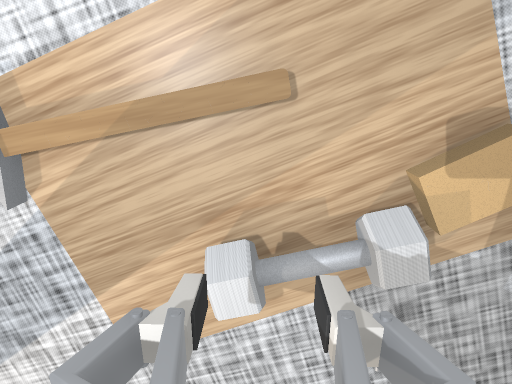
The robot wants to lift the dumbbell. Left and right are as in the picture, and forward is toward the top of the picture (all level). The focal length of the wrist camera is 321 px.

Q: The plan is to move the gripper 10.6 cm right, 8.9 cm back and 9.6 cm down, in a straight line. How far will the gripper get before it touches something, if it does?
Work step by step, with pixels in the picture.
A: Path of the gripper's tip: (260, 291) to (384, 313)
Height above the table: 15.4 cm to 5.8 cm
Nothing is in the way.
Answer: All the way
